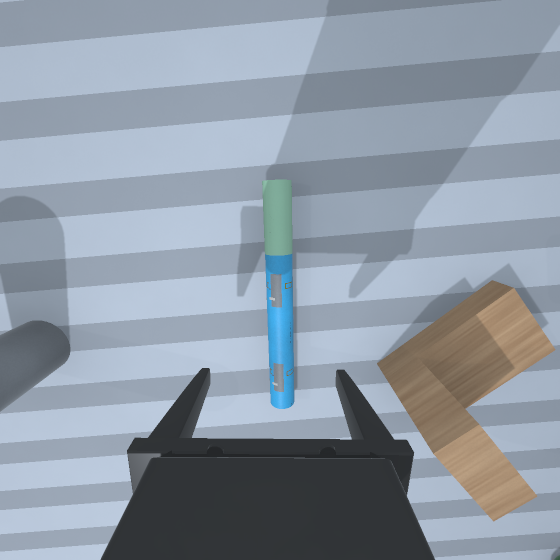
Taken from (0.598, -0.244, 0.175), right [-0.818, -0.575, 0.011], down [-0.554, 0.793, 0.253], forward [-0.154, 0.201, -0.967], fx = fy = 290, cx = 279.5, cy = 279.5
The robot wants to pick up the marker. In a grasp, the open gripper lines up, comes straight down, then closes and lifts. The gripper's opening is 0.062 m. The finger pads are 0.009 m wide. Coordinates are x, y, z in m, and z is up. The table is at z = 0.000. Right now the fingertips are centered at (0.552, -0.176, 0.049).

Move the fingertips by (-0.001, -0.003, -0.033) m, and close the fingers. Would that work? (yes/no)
no
